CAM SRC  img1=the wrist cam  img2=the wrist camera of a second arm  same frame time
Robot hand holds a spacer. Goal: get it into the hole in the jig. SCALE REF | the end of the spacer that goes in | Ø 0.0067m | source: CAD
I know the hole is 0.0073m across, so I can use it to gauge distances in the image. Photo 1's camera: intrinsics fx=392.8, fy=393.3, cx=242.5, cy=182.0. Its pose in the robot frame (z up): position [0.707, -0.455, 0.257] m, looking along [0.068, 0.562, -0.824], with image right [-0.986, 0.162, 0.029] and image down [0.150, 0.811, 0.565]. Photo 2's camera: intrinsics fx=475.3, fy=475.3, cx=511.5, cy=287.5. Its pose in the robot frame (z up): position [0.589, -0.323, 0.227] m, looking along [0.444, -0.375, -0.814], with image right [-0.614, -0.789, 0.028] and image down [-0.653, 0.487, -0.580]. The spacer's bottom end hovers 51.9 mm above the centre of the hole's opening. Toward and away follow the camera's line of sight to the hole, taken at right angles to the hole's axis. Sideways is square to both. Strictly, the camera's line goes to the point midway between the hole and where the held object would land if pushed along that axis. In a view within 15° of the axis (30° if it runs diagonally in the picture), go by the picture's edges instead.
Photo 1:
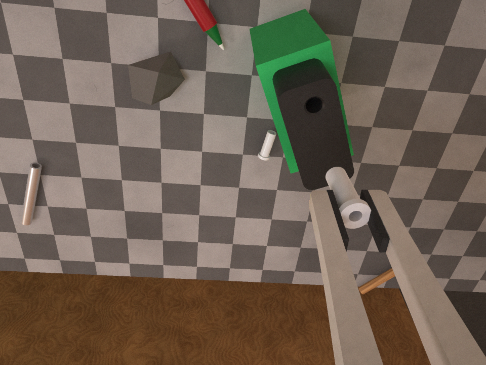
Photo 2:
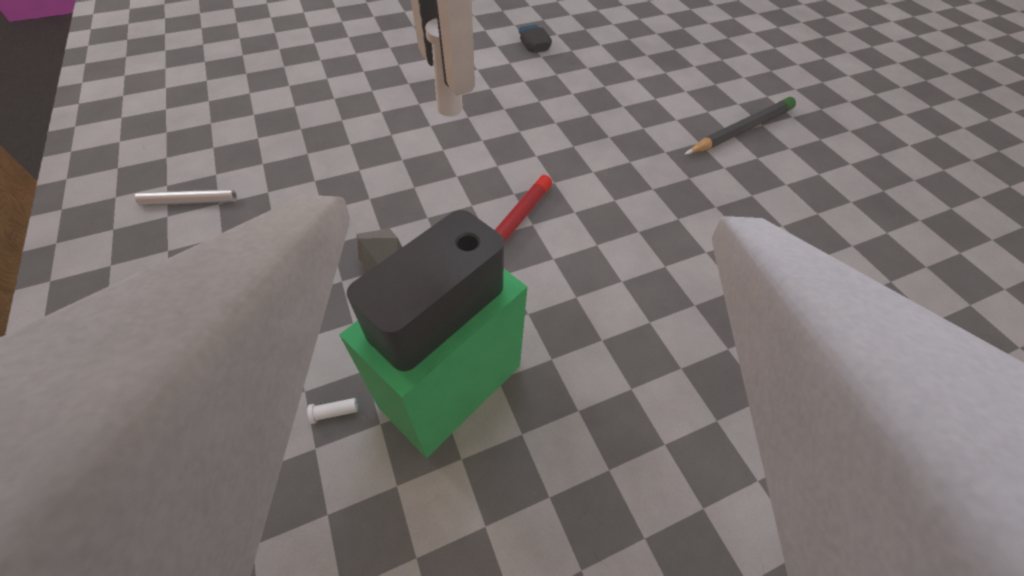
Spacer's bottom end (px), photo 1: (335,175)
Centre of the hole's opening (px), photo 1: (314,106)
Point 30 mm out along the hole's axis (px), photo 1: (329,139)
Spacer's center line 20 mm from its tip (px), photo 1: (354,213)
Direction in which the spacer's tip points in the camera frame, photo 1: [-0.06, -0.55, 0.83]
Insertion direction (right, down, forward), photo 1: [-0.03, -0.57, 0.82]
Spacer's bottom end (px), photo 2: (449,108)
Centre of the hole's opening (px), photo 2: (467,241)
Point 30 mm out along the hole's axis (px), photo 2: (463,176)
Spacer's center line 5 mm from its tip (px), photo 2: (448,91)
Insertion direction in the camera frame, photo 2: [-0.03, 0.58, 0.81]
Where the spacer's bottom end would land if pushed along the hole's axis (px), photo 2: (461,238)
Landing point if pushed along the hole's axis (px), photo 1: (308,109)
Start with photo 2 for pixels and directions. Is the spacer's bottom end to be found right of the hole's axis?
No
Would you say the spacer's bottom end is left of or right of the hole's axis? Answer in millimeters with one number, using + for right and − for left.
-2.2
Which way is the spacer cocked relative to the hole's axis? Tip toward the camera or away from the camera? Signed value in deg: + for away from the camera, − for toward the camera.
1
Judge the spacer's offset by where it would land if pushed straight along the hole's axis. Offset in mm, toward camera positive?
-1.6 mm
